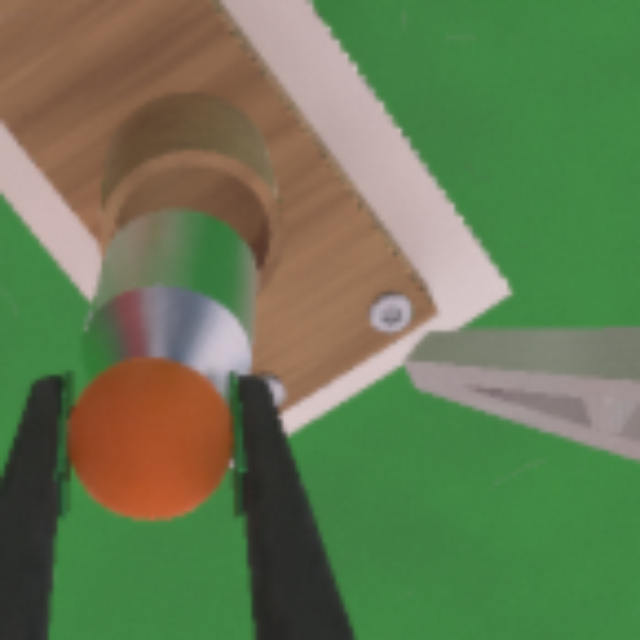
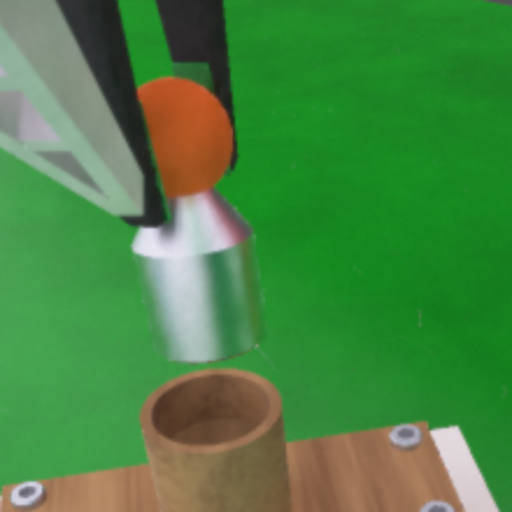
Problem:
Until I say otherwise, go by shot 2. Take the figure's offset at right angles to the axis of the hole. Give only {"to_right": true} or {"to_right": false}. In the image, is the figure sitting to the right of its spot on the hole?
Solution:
{"to_right": true}

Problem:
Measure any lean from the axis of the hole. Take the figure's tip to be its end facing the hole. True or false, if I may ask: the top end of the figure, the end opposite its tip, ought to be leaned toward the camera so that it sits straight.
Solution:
True
